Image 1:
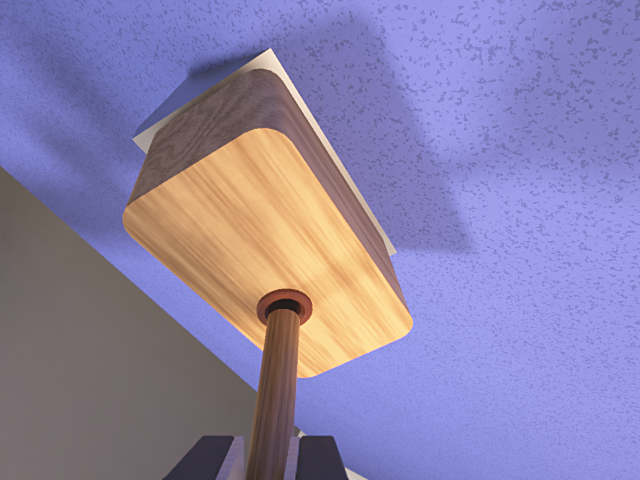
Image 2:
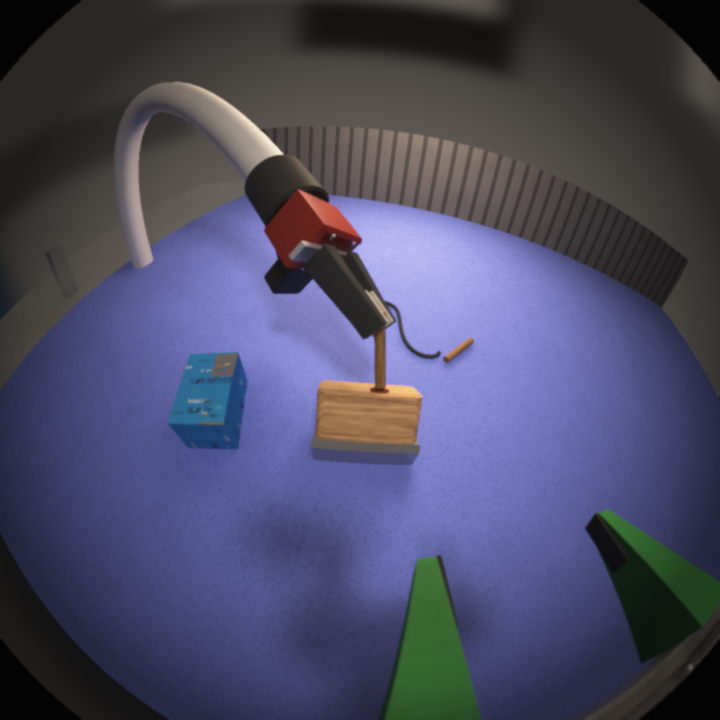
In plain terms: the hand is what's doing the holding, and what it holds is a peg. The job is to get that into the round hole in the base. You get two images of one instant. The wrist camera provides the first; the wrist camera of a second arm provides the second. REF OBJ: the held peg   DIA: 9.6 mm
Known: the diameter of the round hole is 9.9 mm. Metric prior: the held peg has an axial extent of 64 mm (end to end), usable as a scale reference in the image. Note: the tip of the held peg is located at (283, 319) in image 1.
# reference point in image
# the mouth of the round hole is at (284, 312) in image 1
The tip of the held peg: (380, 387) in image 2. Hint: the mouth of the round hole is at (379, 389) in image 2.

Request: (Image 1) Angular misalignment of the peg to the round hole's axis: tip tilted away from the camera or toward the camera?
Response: Away

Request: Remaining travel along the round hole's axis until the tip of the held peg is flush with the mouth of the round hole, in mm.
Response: 1.9 mm

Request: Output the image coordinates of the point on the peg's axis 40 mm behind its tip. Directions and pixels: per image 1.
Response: (271, 449)

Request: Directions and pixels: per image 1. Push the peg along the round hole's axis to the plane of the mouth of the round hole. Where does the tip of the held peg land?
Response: (283, 314)

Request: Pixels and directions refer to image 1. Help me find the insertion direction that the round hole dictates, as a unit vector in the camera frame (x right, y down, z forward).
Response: [-0.12, -0.63, 0.77]

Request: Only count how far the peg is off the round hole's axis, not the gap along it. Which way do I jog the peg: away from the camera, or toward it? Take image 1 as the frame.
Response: toward

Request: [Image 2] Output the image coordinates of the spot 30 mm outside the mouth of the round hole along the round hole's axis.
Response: (382, 354)

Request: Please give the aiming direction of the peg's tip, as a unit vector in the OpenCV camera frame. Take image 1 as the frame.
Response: [0.00, -0.59, 0.81]

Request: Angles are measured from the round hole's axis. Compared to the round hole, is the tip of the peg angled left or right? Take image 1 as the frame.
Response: Right.

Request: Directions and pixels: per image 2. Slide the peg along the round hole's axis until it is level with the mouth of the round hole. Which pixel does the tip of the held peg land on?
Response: (380, 389)

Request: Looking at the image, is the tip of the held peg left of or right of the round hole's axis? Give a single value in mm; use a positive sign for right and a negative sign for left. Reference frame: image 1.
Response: -0.4

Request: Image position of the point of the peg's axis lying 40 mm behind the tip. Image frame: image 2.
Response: (380, 340)
